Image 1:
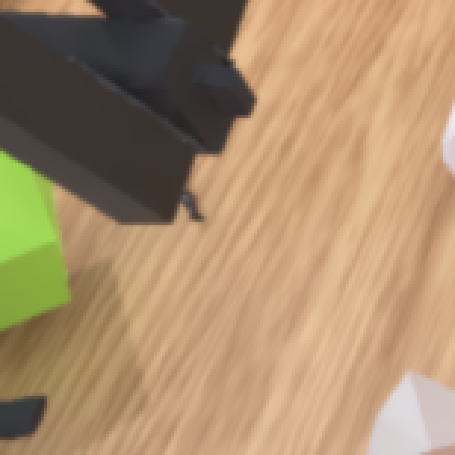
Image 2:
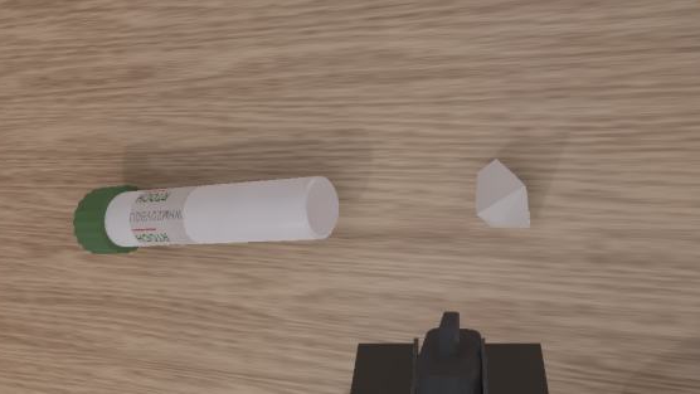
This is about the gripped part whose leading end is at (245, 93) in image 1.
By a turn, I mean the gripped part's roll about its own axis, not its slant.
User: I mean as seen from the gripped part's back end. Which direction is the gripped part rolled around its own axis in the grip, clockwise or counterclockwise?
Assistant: counterclockwise
